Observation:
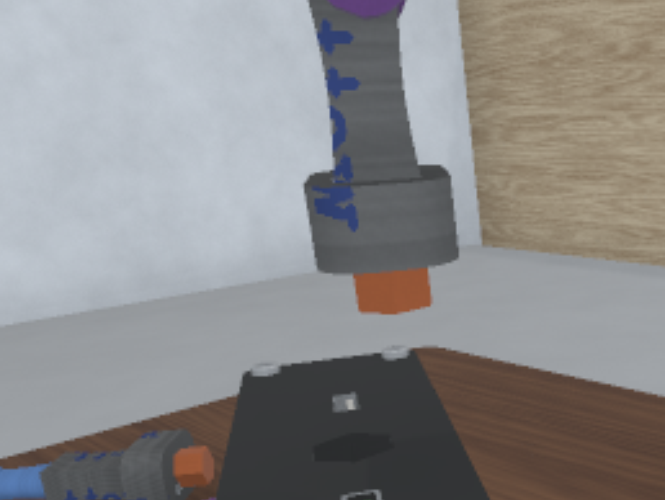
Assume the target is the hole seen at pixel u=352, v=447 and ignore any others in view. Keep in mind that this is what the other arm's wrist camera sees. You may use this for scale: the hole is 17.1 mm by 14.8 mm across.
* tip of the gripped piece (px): (395, 305)
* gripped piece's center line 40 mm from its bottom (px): (363, 70)
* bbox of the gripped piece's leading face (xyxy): [361, 297, 430, 314]
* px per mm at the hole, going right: 5.4
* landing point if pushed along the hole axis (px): (414, 447)

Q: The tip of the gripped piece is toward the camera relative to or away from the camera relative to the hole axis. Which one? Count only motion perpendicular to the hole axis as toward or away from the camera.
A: toward

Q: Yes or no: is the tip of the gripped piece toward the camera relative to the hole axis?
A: yes

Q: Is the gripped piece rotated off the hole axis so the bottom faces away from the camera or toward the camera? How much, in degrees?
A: away, 1.6 degrees
